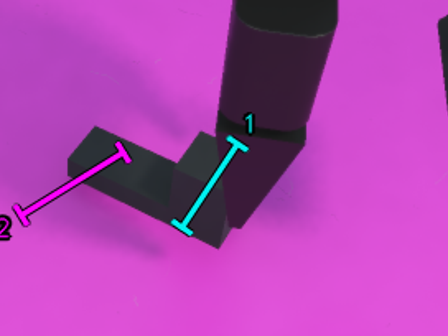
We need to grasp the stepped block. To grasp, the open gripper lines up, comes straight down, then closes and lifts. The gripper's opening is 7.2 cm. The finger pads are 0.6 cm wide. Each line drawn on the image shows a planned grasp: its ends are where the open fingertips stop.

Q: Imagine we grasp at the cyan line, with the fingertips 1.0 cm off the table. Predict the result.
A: It's held firmly, and lifts cleanly.
